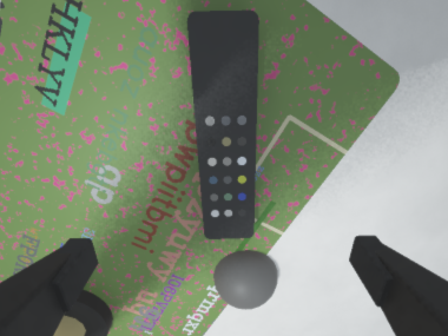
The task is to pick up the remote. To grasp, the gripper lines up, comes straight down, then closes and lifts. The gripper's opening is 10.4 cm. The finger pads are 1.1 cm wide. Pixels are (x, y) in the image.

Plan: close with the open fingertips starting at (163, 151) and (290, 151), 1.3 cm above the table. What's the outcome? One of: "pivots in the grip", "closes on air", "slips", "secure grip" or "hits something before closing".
secure grip
